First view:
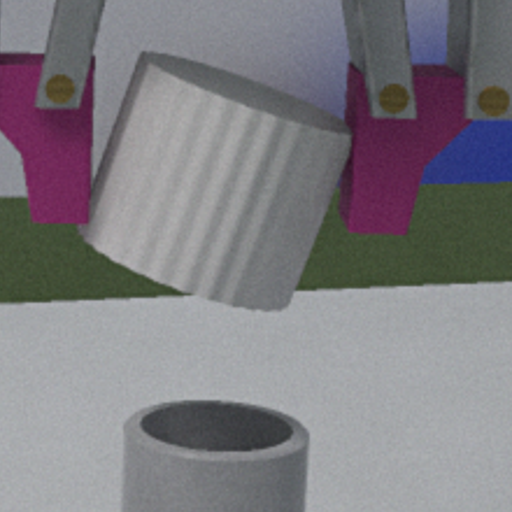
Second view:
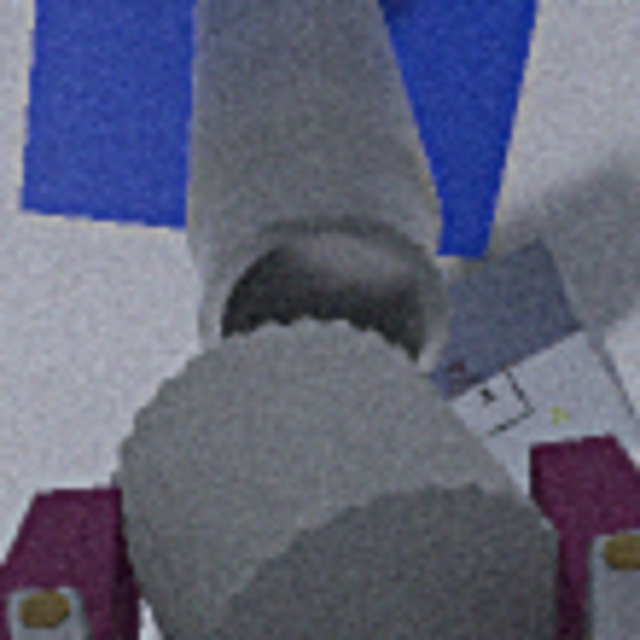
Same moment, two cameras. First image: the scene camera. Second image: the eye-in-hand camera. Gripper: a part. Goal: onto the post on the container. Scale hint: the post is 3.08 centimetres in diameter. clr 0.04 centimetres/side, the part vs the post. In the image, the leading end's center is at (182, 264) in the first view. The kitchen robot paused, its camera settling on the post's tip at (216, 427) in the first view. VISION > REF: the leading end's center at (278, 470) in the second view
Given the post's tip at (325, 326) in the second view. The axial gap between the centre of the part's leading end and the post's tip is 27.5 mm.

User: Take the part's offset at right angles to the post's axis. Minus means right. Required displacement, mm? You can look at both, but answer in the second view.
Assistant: -7 mm

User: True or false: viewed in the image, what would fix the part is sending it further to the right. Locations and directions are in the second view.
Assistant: True

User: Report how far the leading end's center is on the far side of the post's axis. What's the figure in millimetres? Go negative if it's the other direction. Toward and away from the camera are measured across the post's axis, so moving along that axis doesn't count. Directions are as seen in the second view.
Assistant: 0

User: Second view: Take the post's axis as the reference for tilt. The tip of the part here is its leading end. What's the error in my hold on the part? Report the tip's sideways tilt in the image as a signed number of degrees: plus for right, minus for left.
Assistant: -18°

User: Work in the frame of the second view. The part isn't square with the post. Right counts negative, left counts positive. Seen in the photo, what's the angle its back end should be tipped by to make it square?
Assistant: 18°
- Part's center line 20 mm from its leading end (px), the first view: (226, 150)
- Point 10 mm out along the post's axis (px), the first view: (219, 369)
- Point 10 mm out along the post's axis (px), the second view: (330, 371)
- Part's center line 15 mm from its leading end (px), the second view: (330, 553)
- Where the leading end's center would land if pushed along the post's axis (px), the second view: (270, 334)
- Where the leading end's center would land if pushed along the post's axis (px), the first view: (176, 426)
